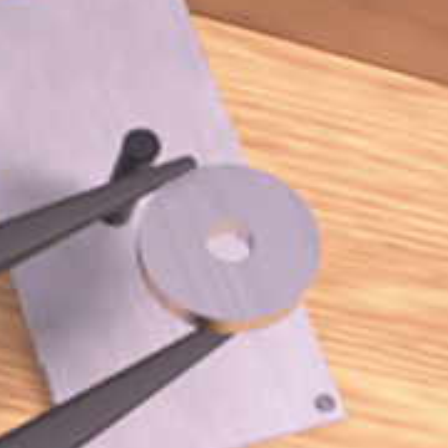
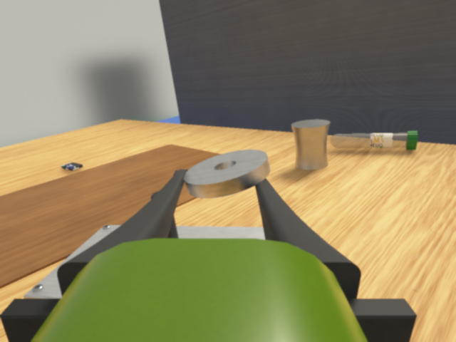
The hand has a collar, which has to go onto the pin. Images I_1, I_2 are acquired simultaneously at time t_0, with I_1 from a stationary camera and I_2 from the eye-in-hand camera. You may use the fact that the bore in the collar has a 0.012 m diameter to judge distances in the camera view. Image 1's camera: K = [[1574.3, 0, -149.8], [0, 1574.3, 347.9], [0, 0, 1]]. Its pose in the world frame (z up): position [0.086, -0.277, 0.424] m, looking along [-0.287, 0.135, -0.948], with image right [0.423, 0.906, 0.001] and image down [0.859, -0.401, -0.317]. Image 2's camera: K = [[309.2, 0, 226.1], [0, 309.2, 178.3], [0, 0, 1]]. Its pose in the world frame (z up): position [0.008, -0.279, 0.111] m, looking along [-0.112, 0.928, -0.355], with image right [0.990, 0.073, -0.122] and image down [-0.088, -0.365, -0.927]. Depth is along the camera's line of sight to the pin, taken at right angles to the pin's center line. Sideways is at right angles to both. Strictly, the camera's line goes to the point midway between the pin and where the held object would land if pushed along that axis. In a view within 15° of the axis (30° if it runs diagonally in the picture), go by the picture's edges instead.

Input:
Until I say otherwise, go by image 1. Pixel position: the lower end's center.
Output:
(225, 254)
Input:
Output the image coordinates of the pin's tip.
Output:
(142, 143)
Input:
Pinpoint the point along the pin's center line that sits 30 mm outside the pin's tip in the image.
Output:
(163, 90)
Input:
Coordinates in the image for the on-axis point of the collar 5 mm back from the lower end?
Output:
(228, 245)
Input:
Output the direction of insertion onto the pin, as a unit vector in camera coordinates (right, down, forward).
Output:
[0.00, 0.32, 0.95]
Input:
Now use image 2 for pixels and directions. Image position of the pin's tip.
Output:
(159, 193)
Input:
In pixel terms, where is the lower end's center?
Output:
(228, 178)
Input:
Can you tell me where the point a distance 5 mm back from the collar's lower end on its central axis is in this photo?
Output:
(226, 169)
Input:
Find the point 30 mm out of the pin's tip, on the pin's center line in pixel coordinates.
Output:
(148, 139)
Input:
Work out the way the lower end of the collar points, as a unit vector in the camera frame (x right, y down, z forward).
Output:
[0.26, 0.90, 0.35]
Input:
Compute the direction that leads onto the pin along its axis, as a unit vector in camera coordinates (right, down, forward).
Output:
[0.12, 0.93, 0.35]
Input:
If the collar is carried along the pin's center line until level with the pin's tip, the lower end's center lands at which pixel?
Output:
(229, 185)
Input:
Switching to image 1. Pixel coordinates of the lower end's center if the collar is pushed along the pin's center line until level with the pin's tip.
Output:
(221, 261)
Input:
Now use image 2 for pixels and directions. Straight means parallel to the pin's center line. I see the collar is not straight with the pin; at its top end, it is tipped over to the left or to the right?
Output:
It is tipped to the left.
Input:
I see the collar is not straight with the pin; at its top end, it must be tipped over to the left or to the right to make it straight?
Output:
It must be tipped to the right.
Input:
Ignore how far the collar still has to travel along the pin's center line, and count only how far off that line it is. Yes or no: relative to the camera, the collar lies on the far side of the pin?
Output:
No
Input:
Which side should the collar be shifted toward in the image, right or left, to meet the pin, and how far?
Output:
Left, 37.4 mm
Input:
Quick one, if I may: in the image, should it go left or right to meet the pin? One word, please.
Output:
left
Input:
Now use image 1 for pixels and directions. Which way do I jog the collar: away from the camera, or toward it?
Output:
away
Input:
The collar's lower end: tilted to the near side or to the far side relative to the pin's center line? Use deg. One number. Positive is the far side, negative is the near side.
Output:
-4
